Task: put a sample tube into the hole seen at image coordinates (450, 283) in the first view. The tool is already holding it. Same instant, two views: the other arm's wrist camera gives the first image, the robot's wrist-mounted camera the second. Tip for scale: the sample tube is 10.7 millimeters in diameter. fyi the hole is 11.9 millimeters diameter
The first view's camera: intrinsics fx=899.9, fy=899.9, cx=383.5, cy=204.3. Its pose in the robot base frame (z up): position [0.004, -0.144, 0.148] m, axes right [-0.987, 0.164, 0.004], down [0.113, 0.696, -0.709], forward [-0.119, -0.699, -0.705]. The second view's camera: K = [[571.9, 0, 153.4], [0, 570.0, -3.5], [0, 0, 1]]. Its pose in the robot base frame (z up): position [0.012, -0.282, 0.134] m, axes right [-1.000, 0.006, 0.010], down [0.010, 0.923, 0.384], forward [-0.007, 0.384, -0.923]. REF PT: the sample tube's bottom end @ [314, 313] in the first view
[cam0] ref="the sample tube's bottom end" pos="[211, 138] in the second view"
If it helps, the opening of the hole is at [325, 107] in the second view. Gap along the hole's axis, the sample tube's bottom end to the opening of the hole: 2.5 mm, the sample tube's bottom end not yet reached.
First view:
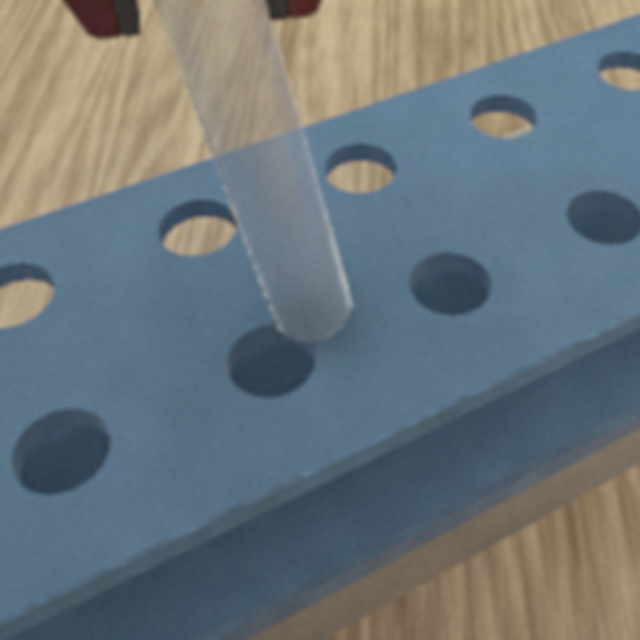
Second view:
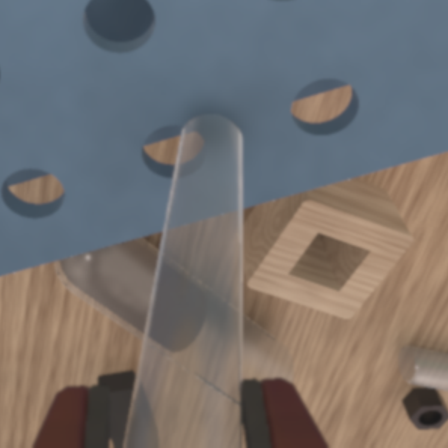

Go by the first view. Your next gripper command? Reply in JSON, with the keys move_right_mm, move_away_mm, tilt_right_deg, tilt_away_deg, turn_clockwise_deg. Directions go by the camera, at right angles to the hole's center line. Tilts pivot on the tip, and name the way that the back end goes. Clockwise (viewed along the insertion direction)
{"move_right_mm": 19.1, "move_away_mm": 7.7, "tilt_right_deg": 9, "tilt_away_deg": -2, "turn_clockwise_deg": 0}

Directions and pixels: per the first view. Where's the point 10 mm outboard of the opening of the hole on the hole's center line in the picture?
[454, 235]

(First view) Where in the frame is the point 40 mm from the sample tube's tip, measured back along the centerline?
[235, 73]

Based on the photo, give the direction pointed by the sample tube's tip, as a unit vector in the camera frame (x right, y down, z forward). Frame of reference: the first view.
[0.16, 0.72, 0.67]

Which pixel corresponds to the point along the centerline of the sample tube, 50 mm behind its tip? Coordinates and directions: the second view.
[184, 433]

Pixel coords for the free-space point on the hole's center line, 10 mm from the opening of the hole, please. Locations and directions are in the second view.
[343, 142]

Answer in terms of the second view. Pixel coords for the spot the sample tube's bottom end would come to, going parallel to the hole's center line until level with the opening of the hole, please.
[210, 129]

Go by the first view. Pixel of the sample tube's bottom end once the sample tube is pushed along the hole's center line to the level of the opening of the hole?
[315, 324]
